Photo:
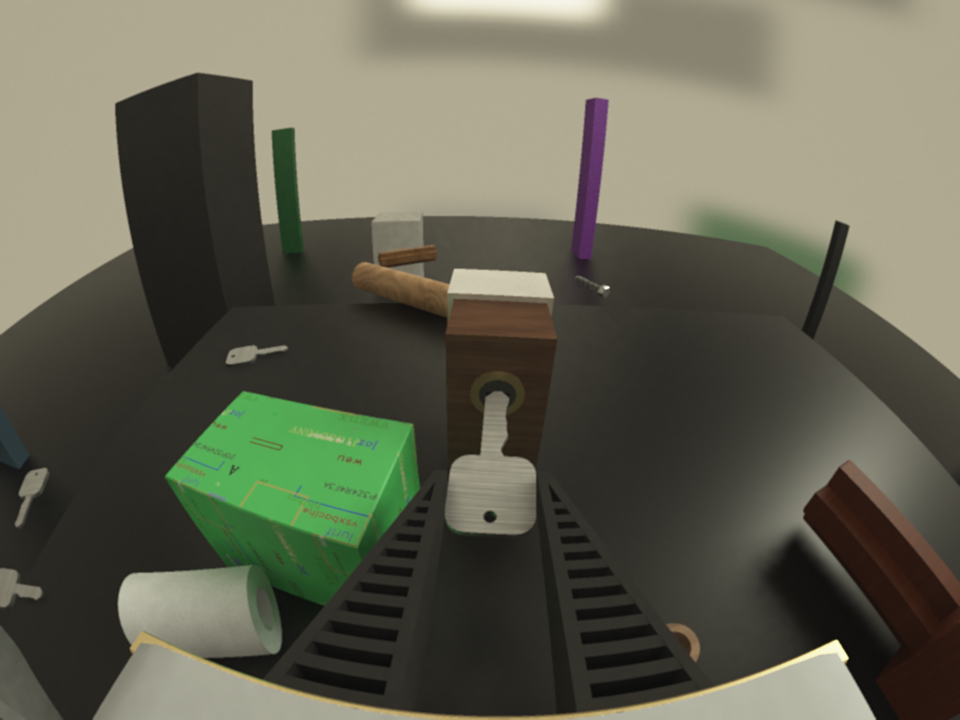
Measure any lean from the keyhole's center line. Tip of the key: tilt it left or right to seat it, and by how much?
Left by 3.0°
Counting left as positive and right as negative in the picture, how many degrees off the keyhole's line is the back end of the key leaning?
3.0°
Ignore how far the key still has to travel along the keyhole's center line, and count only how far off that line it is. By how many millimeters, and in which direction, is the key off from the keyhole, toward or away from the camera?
6.3 mm toward the camera
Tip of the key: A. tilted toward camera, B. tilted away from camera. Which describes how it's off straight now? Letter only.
A
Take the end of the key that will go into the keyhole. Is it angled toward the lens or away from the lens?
Toward the lens
